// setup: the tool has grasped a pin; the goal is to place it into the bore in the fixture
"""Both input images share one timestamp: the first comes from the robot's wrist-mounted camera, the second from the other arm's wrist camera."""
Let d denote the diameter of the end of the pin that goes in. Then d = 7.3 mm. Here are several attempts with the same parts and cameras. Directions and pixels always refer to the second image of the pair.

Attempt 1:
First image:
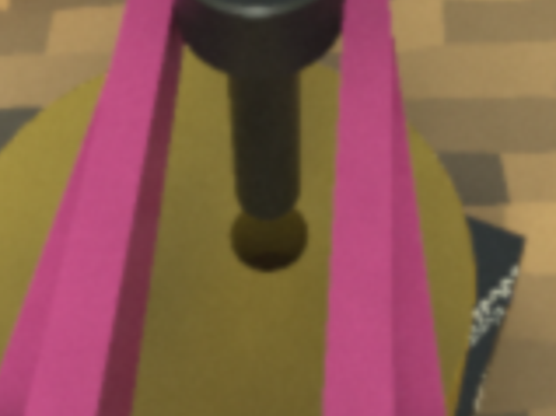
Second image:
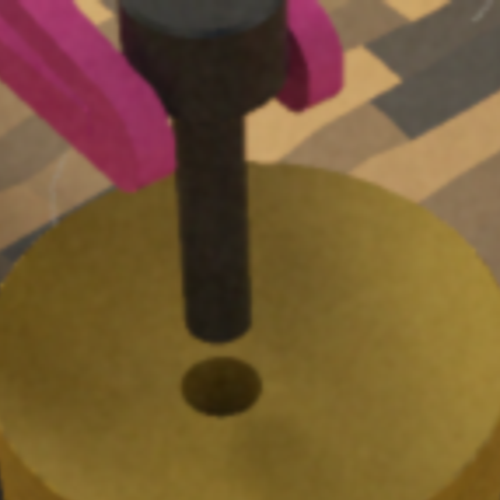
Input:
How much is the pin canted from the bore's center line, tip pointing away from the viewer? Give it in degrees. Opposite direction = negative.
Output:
0.0
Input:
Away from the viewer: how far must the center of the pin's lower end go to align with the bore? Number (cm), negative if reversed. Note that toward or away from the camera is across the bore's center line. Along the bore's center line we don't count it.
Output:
0.00
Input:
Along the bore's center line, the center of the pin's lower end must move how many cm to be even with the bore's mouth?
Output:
1.02 cm

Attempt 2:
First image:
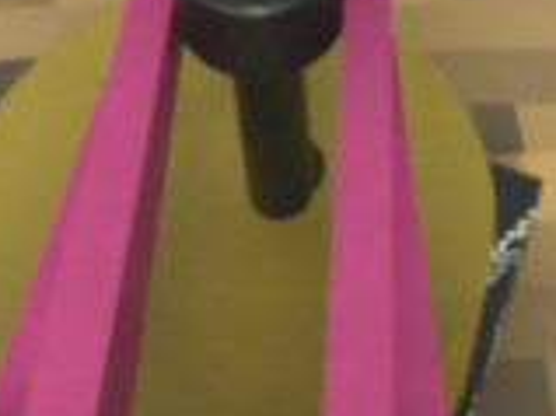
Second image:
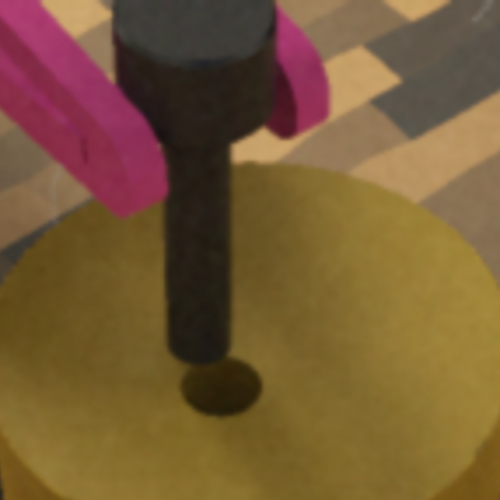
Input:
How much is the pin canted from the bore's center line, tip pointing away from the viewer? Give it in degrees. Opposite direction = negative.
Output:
-1.3
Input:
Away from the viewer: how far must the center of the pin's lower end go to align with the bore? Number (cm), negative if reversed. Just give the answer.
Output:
-0.41
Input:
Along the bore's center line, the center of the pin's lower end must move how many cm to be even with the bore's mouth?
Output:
0.29 cm

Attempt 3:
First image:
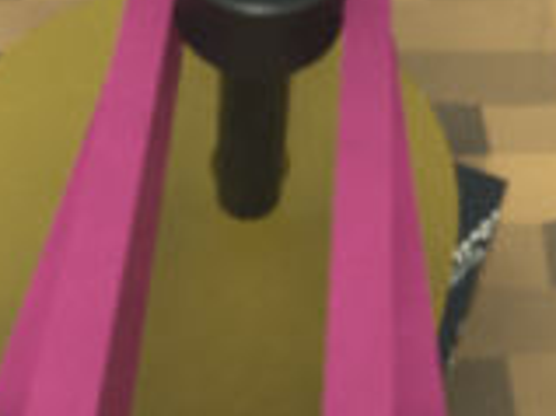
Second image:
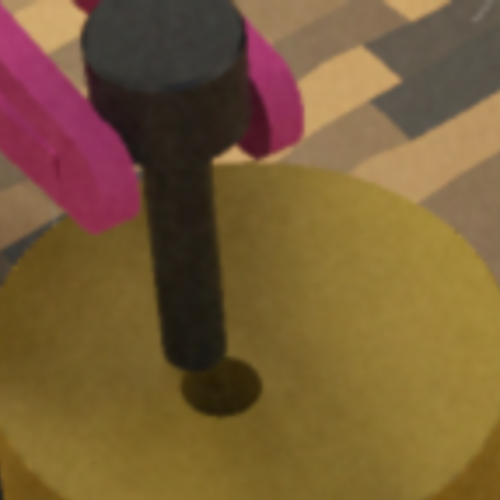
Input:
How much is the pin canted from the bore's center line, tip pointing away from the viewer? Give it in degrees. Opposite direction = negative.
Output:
1.4
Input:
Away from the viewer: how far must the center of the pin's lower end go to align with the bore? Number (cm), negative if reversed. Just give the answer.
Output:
-0.40
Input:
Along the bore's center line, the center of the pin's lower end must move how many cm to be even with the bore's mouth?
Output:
0.22 cm

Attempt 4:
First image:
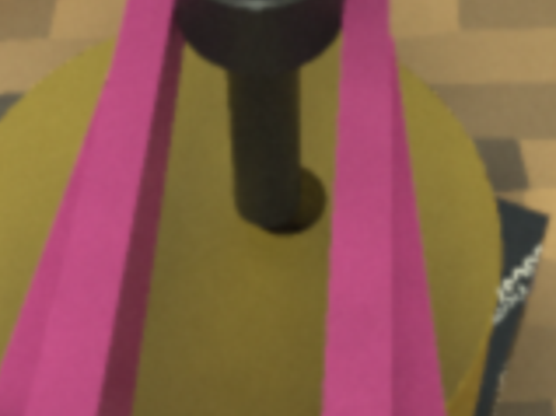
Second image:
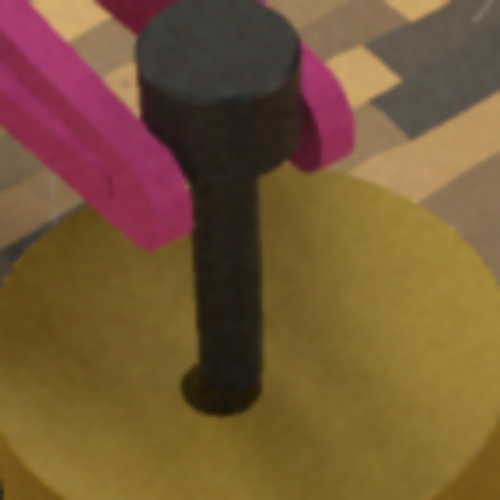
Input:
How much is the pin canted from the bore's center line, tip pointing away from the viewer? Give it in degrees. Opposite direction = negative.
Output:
0.0
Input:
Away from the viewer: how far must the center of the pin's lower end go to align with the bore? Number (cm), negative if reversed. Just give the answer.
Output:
-0.17
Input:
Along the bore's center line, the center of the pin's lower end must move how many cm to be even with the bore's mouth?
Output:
0.13 cm

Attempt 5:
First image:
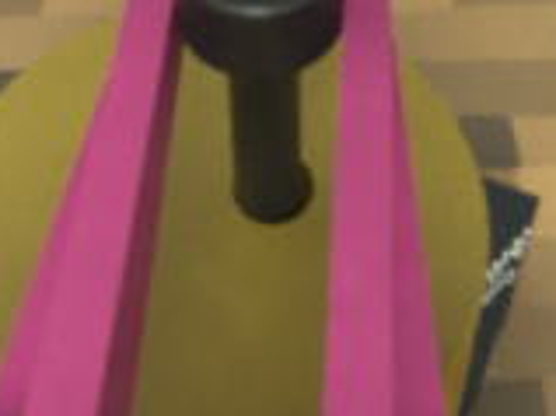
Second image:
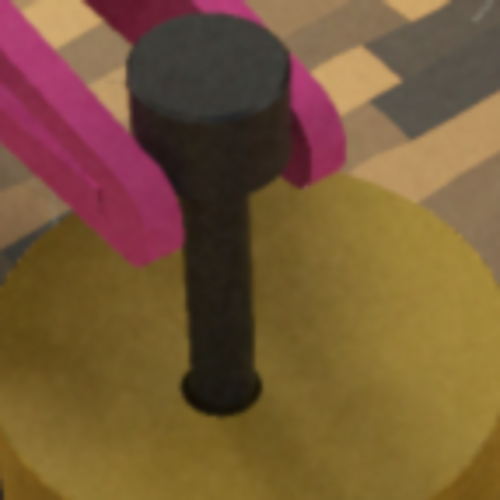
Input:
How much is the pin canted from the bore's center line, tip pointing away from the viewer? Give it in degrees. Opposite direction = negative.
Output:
0.0
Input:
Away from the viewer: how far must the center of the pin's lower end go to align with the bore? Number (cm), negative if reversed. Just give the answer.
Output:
-0.07
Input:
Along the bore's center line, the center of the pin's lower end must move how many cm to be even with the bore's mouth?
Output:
0.02 cm

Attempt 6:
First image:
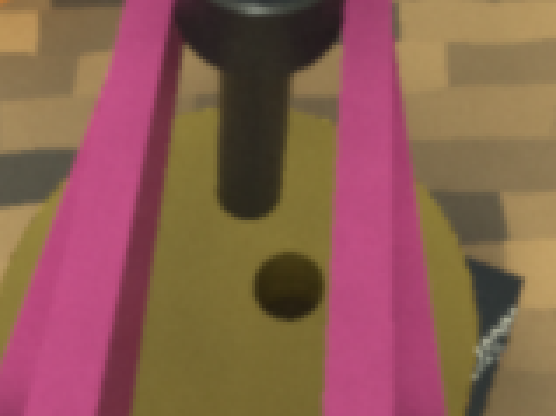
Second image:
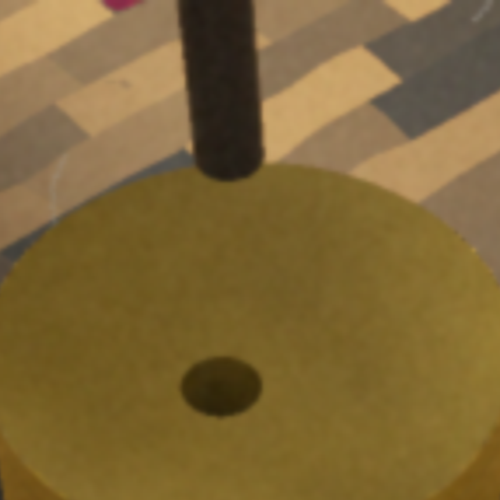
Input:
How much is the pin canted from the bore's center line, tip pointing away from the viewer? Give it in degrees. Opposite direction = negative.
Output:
2.7
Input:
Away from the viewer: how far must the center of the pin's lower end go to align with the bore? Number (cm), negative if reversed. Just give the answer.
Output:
-0.45
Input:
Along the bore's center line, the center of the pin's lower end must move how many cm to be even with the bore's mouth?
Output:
2.83 cm
